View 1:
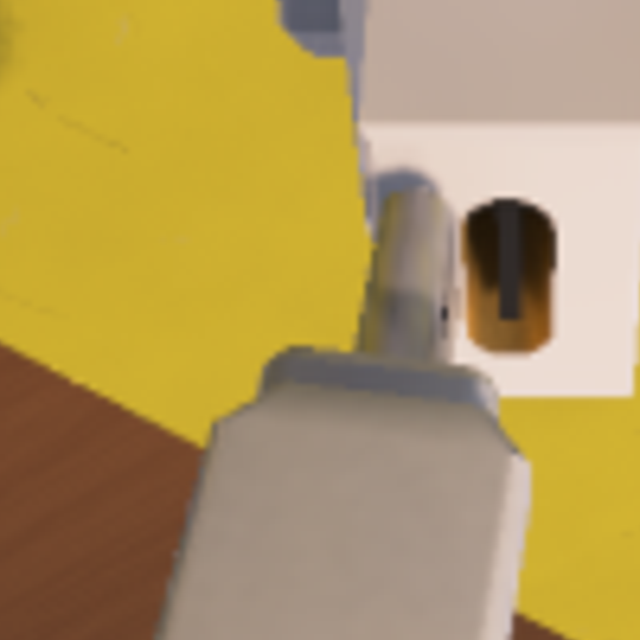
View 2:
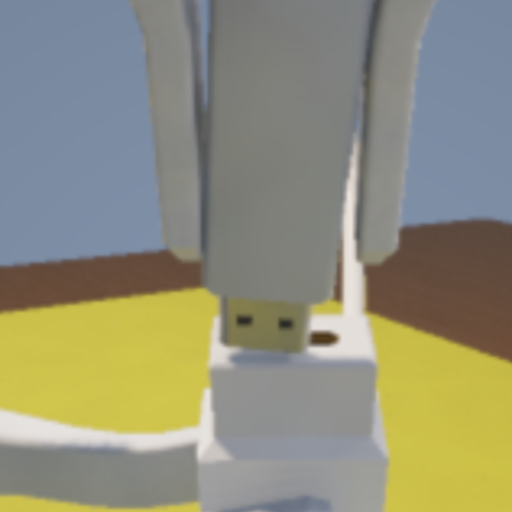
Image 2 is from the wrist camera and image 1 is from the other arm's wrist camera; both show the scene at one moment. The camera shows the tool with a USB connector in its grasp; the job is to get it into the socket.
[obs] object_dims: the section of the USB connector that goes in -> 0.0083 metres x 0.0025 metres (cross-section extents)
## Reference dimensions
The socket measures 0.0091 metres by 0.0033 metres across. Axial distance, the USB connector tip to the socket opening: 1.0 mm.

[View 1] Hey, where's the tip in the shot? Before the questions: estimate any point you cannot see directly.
(423, 257)
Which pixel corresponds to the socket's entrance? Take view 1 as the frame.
(509, 282)
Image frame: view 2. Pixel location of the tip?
(263, 344)
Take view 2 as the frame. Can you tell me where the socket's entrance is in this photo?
(292, 338)
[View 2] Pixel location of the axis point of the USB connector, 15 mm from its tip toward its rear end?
(275, 193)
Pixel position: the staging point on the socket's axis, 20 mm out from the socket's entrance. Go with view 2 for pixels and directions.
(294, 123)
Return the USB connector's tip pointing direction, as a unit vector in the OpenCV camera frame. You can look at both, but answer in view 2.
[-0.09, 0.72, 0.69]
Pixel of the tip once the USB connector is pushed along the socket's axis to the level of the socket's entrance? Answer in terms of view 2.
(263, 354)
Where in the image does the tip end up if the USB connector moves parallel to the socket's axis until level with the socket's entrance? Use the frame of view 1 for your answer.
(424, 233)
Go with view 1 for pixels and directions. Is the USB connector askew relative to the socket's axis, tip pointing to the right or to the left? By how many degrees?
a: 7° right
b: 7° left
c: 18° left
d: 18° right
a
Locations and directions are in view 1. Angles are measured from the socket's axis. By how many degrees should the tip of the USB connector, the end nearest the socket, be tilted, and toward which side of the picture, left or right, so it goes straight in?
7° to the left
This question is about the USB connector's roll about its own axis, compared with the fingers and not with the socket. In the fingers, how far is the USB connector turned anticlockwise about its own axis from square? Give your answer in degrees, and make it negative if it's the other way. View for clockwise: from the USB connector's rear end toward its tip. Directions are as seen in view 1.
0
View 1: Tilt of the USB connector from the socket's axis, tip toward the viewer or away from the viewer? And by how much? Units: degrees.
5° toward
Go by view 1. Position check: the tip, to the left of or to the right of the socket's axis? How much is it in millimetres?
3.0 mm left
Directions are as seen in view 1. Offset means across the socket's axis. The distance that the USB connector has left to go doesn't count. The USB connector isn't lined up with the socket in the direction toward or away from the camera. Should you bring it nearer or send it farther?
Farther
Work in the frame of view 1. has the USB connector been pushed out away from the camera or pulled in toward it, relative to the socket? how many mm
pulled in toward the camera, 2.6 mm
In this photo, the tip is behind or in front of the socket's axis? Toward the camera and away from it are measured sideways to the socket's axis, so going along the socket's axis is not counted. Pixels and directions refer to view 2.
in front
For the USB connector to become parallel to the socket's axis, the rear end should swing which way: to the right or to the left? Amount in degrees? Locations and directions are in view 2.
4° left
